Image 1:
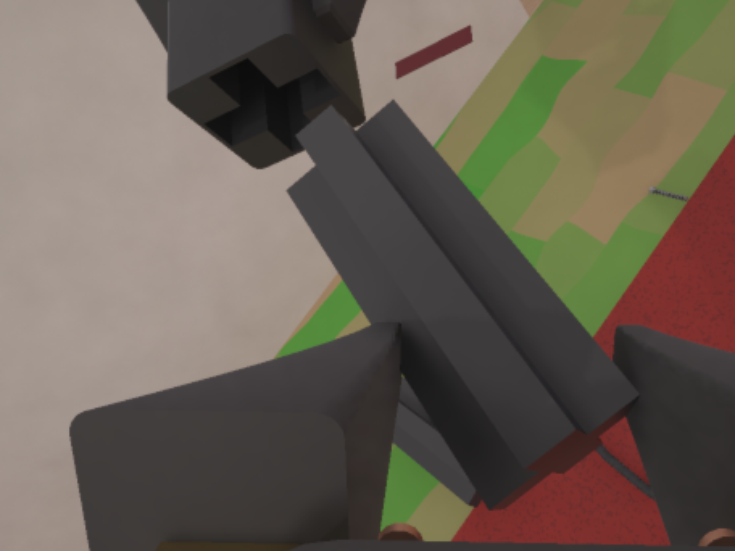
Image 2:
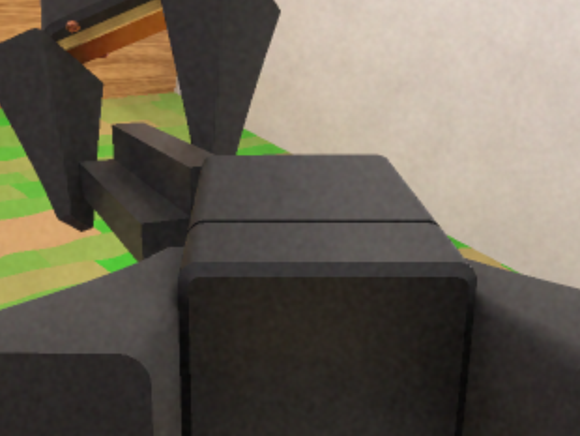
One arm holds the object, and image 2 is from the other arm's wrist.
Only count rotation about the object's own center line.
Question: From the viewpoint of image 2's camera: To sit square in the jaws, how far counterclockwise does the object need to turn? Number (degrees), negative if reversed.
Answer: +24

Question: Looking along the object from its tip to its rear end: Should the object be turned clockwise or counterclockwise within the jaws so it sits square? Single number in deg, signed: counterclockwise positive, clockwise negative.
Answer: +24

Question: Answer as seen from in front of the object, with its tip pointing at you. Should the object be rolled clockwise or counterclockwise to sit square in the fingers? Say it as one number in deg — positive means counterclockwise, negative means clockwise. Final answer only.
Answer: +24

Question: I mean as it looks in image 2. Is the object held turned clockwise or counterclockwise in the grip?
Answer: Clockwise

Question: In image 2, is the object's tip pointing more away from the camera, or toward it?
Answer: Toward
